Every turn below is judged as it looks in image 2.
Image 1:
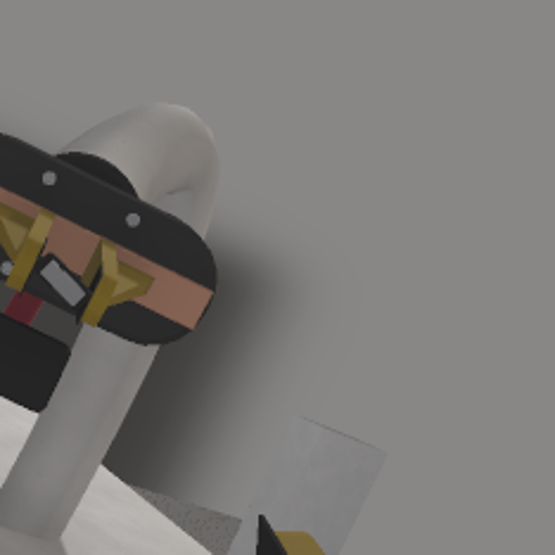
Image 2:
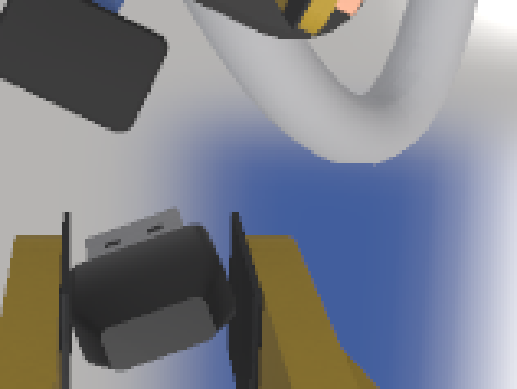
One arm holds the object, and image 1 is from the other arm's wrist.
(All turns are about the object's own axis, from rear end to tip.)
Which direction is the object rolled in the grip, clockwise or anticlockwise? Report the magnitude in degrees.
20° anticlockwise
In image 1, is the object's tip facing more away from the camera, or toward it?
toward
